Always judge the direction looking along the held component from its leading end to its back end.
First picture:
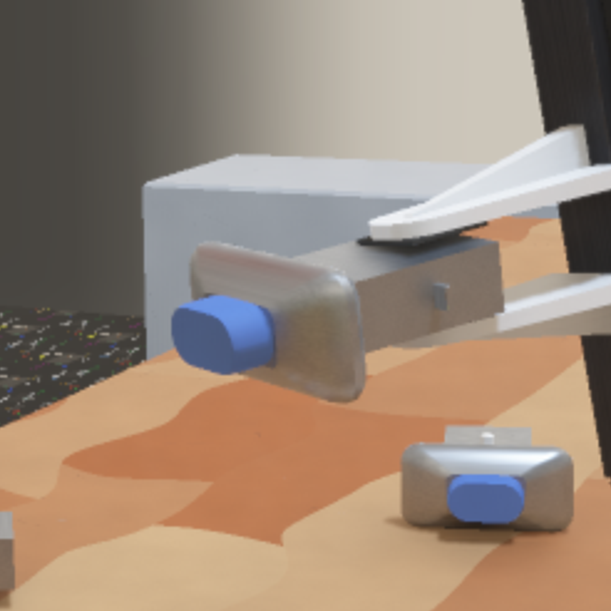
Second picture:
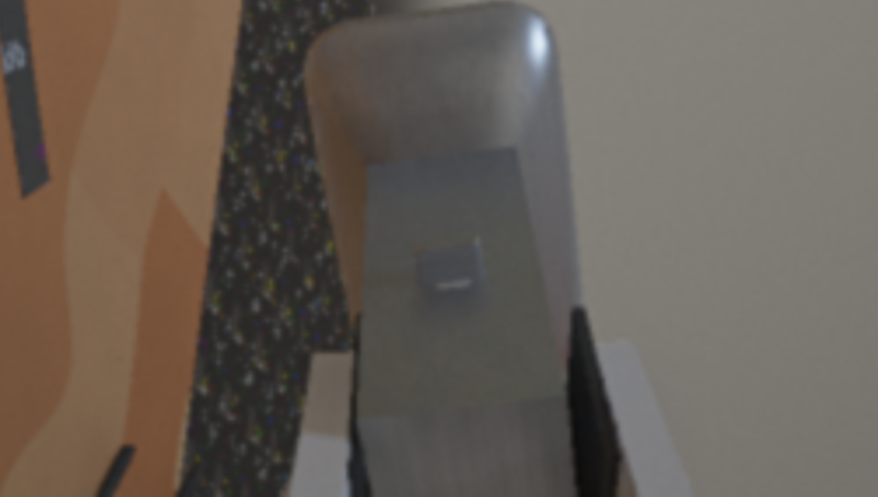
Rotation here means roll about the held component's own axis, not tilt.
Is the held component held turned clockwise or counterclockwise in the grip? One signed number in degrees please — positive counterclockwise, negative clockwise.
-7
